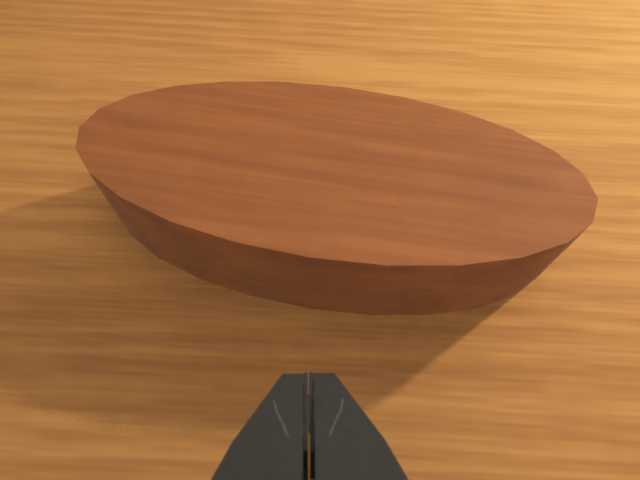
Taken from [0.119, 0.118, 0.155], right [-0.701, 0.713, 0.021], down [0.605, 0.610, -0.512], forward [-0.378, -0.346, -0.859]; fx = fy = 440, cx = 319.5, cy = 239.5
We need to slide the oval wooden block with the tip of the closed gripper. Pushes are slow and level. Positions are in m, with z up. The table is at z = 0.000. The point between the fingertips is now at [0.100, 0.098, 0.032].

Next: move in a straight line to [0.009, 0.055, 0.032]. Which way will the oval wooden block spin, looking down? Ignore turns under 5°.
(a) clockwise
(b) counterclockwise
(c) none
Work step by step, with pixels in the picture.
The push goes from [308, 384] to [398, 129].
In the picture, it goes mostly up.
The center of mass is at [326, 196]. Projected to the push's height, it's at [327, 175].
The push's line passes right of the center of mass.
Pushing up, right of the center of mass, turns it counterclockwise.
Answer: b

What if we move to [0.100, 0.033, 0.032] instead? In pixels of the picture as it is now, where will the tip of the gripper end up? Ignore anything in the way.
[165, 237]

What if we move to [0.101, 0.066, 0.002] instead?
[240, 341]
